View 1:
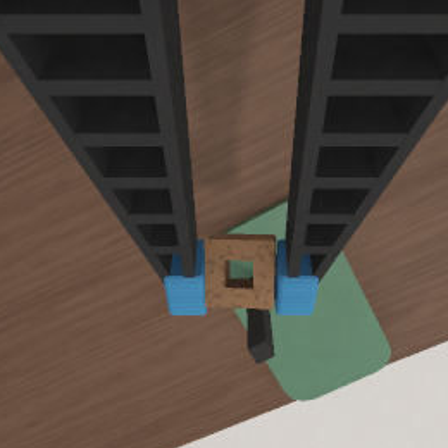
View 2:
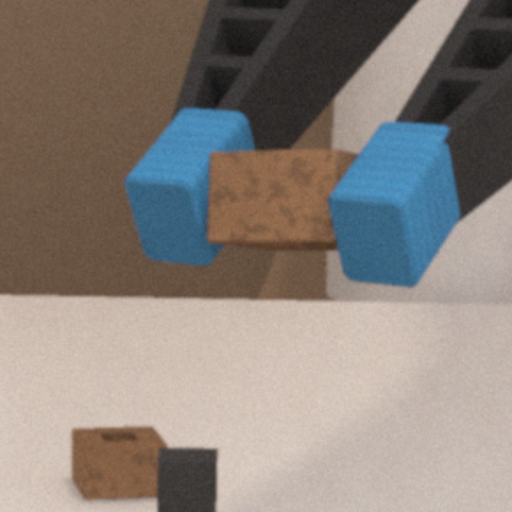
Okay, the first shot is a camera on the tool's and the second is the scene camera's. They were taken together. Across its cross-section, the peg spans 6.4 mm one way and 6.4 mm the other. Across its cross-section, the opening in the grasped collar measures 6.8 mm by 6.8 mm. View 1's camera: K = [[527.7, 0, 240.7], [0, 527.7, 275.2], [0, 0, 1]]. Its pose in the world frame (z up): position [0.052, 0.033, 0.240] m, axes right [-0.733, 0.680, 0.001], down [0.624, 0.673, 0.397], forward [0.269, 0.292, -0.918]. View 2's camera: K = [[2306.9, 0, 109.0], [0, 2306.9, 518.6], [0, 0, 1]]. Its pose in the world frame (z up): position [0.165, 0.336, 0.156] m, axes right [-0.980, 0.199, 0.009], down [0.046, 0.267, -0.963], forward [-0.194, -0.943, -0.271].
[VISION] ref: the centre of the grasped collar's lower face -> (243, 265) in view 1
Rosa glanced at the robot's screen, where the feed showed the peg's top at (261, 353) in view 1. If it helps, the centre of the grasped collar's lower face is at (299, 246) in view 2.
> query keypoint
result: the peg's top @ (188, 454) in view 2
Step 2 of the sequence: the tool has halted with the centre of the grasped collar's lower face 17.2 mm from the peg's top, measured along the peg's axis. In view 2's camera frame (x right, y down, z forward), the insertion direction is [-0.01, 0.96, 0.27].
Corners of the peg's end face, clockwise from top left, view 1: (247, 349), (265, 341), (274, 356), (257, 364)
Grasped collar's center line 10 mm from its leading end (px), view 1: (239, 274)
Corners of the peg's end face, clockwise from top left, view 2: (159, 447), (217, 448), (217, 462), (157, 461)
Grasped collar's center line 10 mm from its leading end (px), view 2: (302, 162)
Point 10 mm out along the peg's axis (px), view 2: (189, 363)
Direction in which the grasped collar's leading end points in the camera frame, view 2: [-0.03, 1.00, 0.06]
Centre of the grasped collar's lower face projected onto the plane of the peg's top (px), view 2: (294, 386)
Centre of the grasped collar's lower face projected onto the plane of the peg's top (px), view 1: (242, 243)
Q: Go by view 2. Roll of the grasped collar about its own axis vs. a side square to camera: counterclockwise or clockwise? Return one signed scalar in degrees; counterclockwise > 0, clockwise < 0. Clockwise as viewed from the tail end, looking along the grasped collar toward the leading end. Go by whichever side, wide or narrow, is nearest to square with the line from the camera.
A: -27
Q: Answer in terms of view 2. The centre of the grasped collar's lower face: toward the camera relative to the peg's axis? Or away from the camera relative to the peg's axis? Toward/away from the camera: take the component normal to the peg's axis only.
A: Away
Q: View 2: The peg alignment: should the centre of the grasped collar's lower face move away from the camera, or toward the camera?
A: Toward
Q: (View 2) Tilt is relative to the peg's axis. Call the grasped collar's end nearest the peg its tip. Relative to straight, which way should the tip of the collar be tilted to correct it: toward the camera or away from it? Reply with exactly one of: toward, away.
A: away
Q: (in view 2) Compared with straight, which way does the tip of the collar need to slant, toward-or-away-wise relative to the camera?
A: Away from the camera
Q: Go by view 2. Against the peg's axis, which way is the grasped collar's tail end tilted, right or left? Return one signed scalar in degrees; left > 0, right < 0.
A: 0
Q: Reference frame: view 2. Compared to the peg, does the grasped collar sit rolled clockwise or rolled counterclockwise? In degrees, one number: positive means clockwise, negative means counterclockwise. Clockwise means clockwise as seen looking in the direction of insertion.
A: 29
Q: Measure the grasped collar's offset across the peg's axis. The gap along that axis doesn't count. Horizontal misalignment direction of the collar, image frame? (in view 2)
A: right
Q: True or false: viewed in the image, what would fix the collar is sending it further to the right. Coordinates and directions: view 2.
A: False
